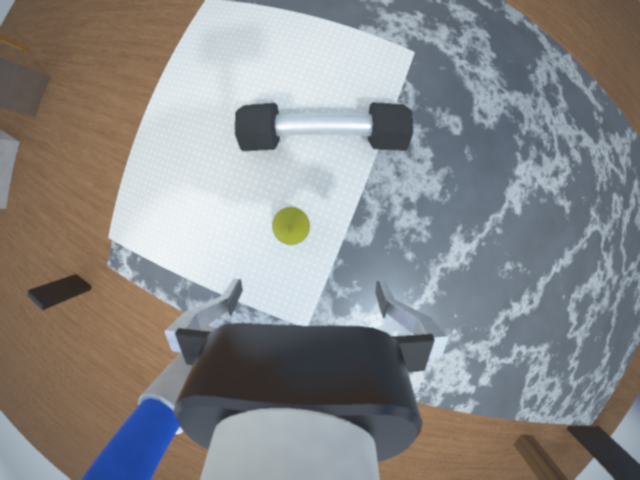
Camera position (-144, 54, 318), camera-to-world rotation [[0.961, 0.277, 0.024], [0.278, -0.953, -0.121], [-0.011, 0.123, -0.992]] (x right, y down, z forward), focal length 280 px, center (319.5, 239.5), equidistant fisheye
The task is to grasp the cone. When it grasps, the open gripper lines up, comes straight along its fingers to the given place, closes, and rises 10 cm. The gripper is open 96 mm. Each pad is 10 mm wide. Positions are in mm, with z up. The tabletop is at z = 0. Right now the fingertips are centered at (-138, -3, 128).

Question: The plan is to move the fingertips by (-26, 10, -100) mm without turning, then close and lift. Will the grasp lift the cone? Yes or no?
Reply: No

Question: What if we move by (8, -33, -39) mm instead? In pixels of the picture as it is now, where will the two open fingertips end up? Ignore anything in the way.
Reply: (255, 309) and (364, 311)

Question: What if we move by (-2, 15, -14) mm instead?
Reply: (249, 260) and (375, 261)

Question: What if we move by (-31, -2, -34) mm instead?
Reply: (219, 265) and (332, 268)

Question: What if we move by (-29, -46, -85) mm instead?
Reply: (229, 294) and (319, 297)

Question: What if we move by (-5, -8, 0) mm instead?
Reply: (233, 291) and (365, 294)

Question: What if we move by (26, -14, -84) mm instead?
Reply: (285, 282) and (379, 282)

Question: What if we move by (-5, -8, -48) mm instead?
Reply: (250, 276) and (357, 278)

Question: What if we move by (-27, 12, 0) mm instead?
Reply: (211, 258) and (344, 260)
